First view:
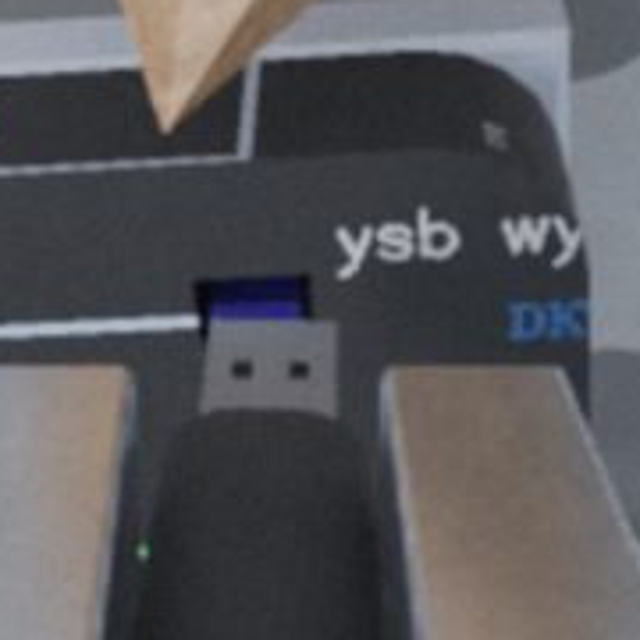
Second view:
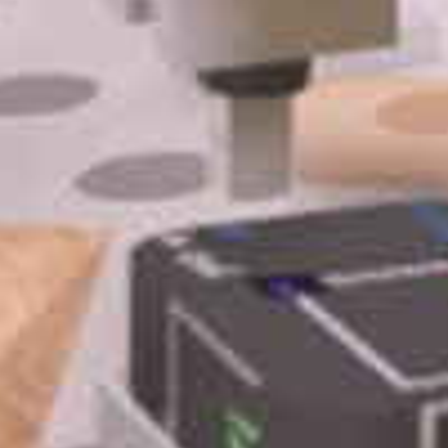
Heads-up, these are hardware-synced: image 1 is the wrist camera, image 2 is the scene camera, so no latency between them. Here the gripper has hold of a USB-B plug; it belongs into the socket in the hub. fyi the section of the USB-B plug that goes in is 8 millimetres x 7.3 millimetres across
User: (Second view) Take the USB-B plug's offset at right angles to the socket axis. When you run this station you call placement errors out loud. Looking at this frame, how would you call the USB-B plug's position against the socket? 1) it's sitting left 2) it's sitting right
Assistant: 1

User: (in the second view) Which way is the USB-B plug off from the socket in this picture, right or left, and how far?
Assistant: Left, 4.3 mm
